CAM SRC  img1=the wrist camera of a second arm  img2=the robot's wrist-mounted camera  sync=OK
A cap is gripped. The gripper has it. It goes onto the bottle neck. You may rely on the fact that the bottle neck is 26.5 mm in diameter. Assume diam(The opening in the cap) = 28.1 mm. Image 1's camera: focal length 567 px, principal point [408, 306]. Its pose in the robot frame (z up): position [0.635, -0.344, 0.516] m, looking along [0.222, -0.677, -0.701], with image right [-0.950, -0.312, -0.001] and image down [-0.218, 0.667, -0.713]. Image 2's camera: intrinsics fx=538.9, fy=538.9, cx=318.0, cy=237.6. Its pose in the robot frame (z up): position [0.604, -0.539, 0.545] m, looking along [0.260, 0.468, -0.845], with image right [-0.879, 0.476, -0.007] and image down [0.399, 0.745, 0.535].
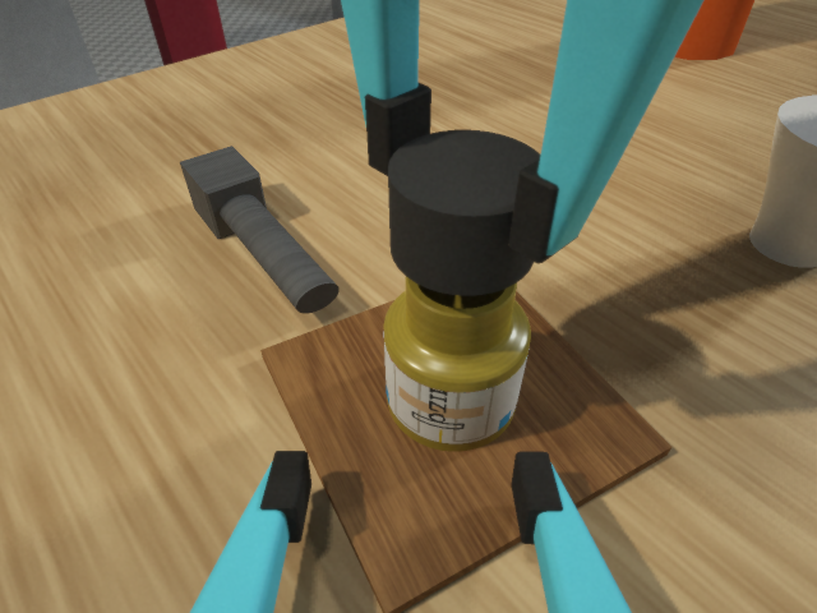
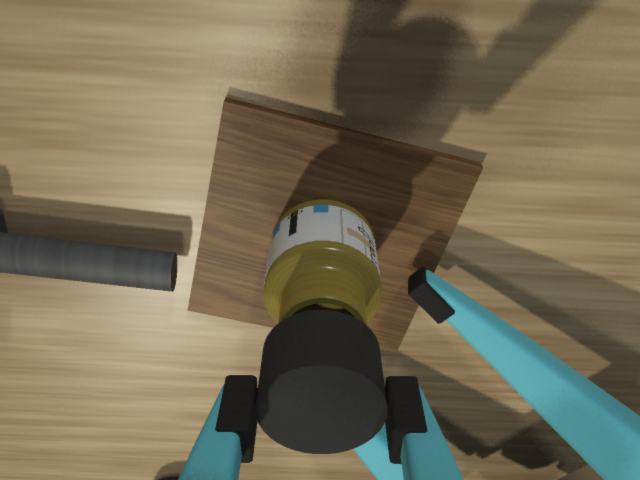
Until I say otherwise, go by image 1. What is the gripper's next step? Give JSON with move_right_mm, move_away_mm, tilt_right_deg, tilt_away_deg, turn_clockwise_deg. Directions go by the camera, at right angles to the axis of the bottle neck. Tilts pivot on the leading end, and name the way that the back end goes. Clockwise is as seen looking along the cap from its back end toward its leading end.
{"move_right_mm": 0.4, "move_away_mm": -0.1, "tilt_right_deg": 0, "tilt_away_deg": 0, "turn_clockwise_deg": 0}
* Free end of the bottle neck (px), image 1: [461, 276]
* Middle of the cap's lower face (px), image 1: [462, 247]
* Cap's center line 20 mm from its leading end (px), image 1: [468, 169]
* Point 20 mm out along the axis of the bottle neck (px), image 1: [467, 206]
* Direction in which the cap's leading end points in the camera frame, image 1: [0.00, 0.71, 0.70]
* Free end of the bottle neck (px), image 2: [322, 332]
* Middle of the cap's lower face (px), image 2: [321, 354]
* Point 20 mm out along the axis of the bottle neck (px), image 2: [322, 384]
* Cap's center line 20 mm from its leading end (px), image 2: [321, 412]
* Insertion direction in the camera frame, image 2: [0.01, -0.54, 0.84]
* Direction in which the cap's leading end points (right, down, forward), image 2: [0.01, -0.54, 0.84]
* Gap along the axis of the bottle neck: 8.8 mm
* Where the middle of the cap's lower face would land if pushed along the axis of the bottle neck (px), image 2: [321, 332]
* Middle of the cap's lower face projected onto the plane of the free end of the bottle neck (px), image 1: [459, 276]

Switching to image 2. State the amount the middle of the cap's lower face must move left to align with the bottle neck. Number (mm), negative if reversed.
-0.3

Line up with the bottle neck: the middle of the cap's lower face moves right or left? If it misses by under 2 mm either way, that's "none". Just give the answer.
none

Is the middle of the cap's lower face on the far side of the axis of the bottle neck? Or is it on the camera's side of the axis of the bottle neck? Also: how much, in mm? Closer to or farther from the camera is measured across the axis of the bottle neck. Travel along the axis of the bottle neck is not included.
Far side, 0.2 mm

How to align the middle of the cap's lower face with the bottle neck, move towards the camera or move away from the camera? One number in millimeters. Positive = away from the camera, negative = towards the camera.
-0.2

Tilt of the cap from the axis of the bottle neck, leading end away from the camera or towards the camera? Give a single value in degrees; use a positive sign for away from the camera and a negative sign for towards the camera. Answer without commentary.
0
